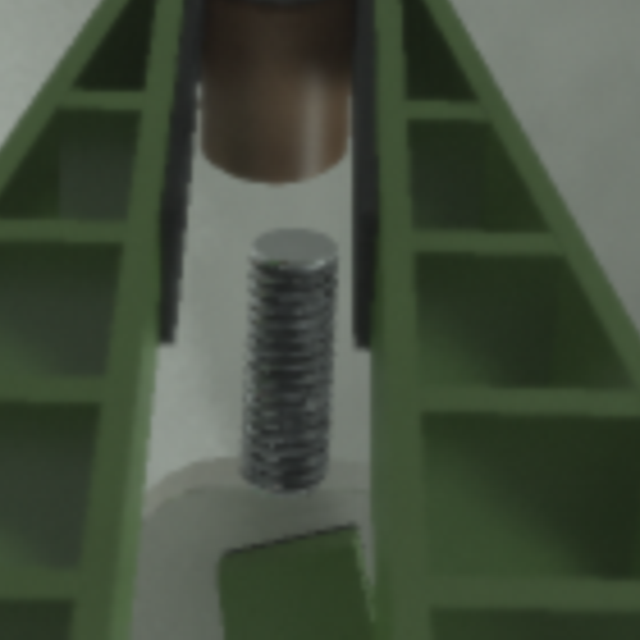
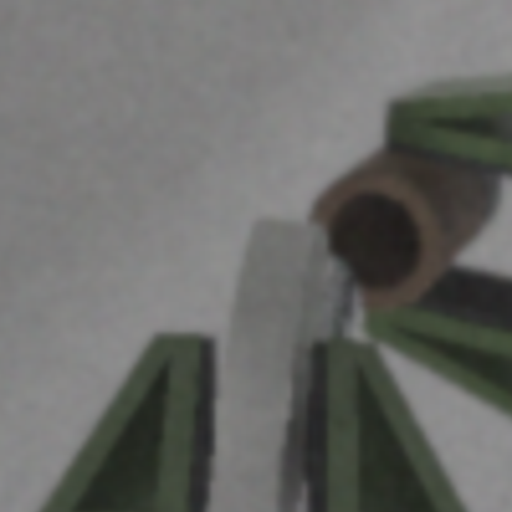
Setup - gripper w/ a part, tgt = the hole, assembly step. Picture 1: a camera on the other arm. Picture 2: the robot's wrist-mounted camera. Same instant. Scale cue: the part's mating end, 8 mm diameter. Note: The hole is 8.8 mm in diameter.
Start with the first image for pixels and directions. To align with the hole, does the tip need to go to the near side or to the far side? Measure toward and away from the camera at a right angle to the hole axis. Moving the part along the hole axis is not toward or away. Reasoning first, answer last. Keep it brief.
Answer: The first image: tip at (295, 245), hole at (273, 144)
The second image: tip at (316, 294), hole at (372, 241)
Let g be the gap along the axis, d the offset away from the first image's camera, and s the offset to the right in the first image
s ≈ 2.3 mm
In the first image it looks 8.4 mm out along the axis: 0.85 g - 0.53 d = 8.4
In the second image it looks 6.5 mm out along the axis: 0.37 g + 0.62 d + 0.69 s = 6.5
Solving: g = 10.8 mm, d = 1.5 mm
So: Near side
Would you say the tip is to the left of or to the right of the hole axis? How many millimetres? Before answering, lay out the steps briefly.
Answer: Tip at (295, 245), hole at (273, 144)
Gap along the axis ≈ 10.8 mm
Pushed straight in, it lands at (300, 136)
Its miss has a component of 26.6 px right
Scale that way ≈ 11.71 px/mm
Offset = 26.6 / 11.71 = 2.3 mm
So: Right, 2.3 mm
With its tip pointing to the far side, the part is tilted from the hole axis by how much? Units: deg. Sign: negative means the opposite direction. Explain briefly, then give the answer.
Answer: Tip at (295, 245)
20 mm back along its center line: (284, 464)
If it were straight, that would be at (285, 438)
The difference has a component of 30.0 px to the near side
At about 7.63 px/mm, that's 30.0 / 7.63 = 3.9 mm
Its tail end leans asin(3.9 / 20) = 11° that way, so its tip points to the far side
So: 11
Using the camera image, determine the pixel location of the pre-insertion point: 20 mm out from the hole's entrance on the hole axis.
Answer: (264, 345)
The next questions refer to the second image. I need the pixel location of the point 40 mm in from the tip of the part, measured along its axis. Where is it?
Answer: (249, 465)
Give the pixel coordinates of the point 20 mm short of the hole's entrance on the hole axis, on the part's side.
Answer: (301, 301)
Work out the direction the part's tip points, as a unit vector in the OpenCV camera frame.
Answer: [0.10, -0.12, 0.99]
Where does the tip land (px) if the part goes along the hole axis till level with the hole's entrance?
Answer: (353, 262)
